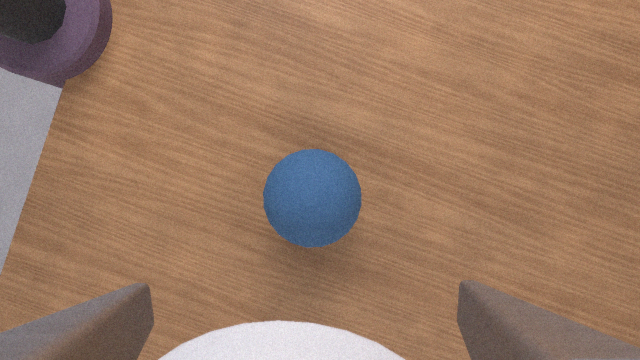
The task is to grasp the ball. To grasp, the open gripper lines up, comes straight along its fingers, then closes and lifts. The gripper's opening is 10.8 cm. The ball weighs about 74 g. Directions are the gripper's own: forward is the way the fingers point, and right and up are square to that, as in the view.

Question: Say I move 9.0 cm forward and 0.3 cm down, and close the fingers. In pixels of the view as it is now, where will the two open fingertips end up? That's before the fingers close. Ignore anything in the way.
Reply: (216, 219) and (410, 217)

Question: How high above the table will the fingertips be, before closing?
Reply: 6.4 cm

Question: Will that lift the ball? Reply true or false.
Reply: false
